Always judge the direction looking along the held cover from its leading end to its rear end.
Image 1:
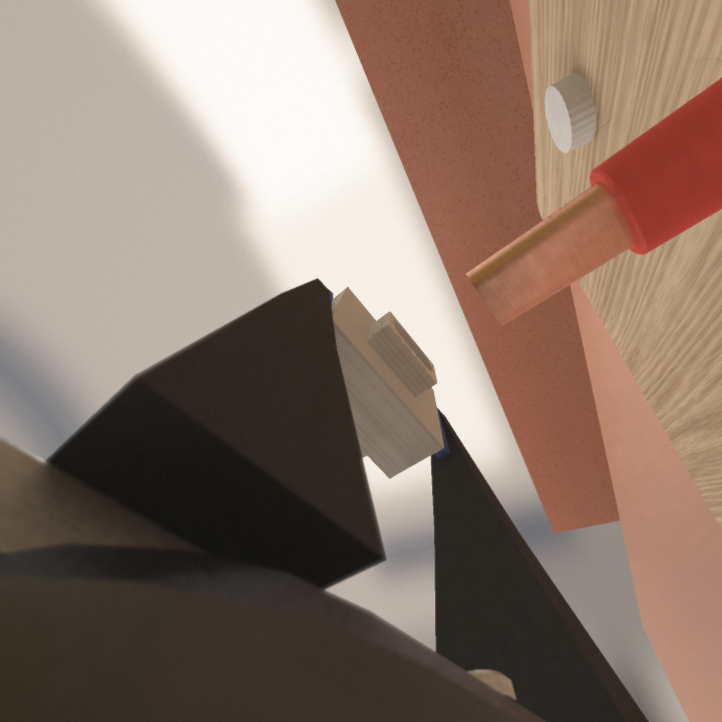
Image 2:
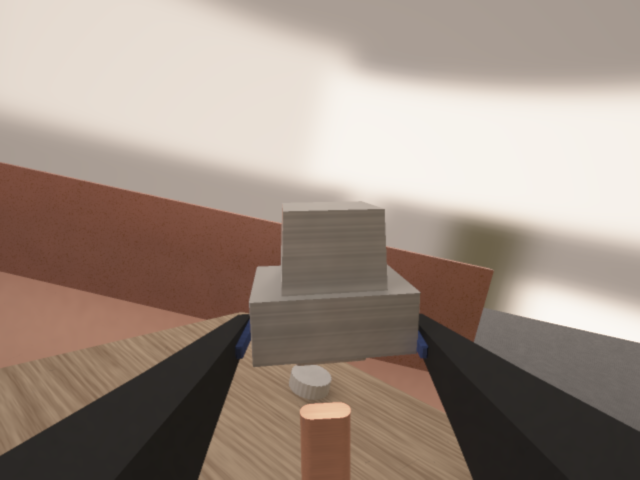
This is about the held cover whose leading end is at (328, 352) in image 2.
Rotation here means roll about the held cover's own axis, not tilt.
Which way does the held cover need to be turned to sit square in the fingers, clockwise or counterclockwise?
counterclockwise
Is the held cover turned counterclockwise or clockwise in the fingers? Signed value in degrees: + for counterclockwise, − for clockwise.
-8
